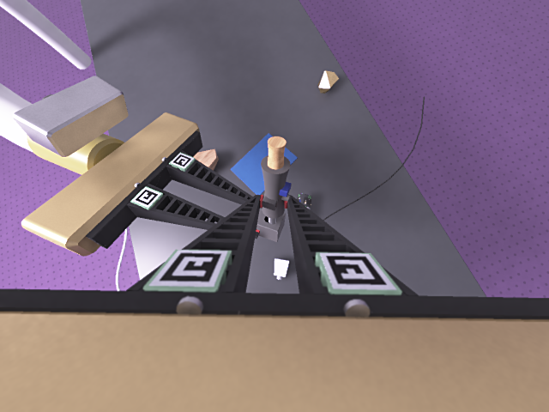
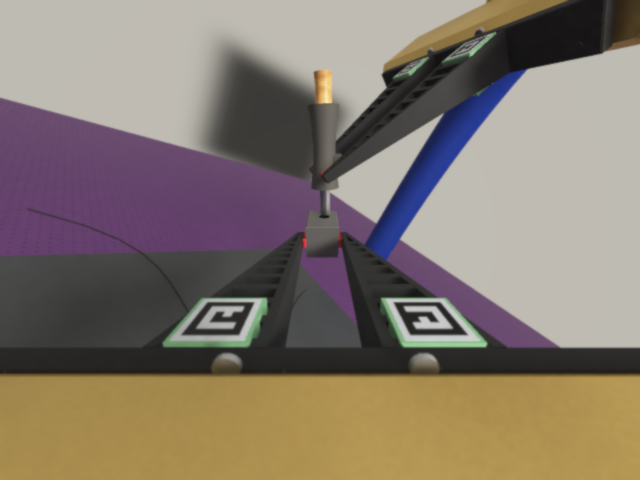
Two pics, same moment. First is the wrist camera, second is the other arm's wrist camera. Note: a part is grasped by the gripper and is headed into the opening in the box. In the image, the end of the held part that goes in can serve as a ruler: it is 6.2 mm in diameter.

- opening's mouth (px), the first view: (268, 219)
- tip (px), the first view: (272, 221)
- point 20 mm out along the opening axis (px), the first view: (268, 204)
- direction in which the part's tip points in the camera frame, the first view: [-0.04, 0.61, 0.79]
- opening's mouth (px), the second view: (324, 216)
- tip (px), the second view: (325, 214)
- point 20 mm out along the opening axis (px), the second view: (324, 184)
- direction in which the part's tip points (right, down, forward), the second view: [0.03, 0.91, 0.41]
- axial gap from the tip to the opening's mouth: 0 mm
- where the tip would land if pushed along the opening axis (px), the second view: (325, 214)
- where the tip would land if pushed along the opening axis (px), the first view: (272, 221)

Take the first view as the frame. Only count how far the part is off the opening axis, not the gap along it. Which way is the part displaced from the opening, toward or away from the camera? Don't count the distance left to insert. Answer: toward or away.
toward

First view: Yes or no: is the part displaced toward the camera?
Yes

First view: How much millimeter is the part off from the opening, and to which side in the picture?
3 mm to the right

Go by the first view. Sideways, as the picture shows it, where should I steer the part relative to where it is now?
Further left

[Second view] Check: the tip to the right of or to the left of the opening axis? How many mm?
right, 1 mm
